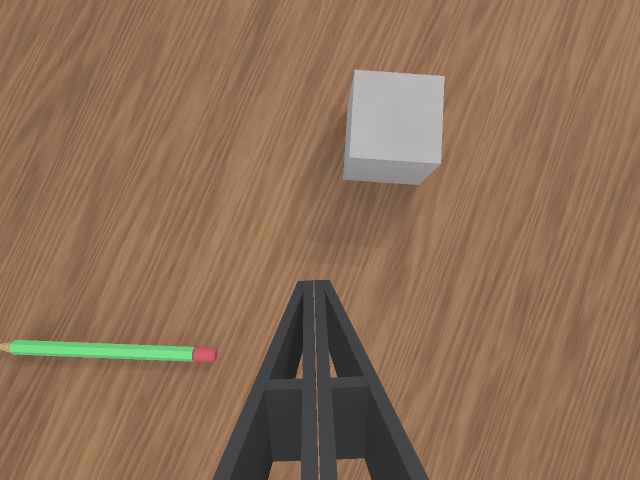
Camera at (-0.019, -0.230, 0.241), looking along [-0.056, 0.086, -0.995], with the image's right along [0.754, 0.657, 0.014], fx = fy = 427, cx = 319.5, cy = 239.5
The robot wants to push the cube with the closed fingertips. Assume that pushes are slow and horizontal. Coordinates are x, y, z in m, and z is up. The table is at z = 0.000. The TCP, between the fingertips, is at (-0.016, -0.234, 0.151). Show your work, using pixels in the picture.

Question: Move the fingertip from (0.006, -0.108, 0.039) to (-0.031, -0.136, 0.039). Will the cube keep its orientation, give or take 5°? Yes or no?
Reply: Center of mass: (389, 132)
Path: (514, 129) to (421, 122)
The line of the push goes through the center of mass.
That leaves almost no lever to turn it.
Answer: Yes
